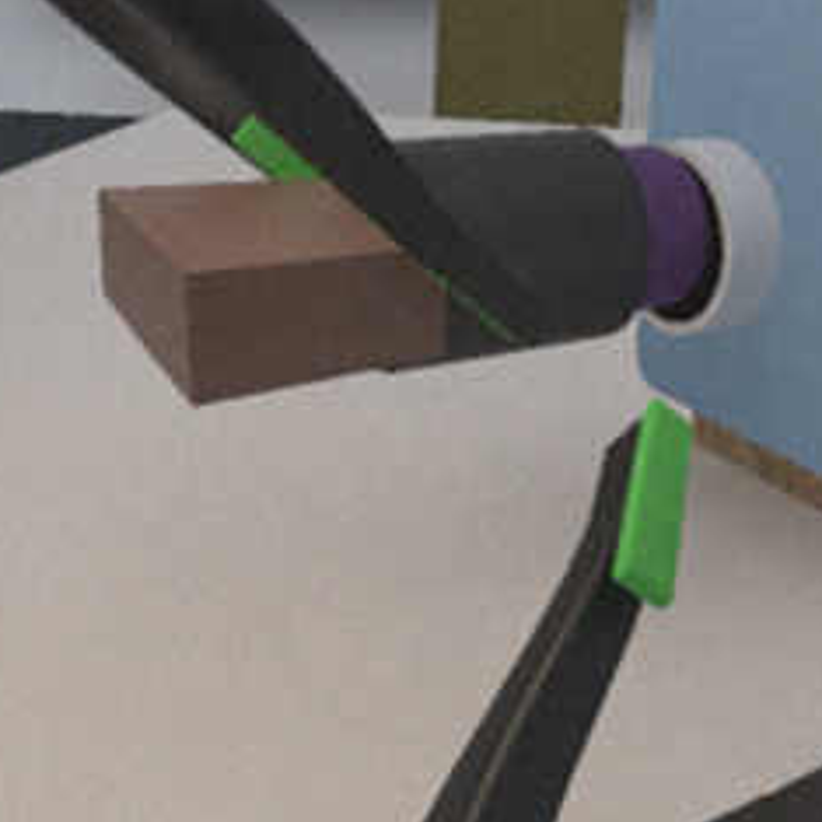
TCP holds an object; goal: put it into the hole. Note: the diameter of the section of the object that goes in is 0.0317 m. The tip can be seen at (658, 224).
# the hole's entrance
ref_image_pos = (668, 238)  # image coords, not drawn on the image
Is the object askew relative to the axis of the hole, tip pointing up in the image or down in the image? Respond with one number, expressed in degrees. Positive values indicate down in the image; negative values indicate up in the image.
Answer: 0

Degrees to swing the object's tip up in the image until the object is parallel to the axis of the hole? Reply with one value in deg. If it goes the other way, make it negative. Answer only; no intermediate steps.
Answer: 0

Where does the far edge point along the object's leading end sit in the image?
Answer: (614, 230)

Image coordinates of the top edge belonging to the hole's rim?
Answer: (658, 156)

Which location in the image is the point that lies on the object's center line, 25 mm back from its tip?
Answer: (550, 237)

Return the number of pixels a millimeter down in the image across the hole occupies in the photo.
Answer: 5.1

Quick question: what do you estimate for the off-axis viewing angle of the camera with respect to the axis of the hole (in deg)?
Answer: 53

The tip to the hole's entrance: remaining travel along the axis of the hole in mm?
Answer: 1.4 mm

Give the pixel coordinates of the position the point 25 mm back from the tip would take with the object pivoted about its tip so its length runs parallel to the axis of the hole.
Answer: (550, 237)

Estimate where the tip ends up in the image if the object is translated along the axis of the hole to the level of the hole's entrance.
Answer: (664, 224)
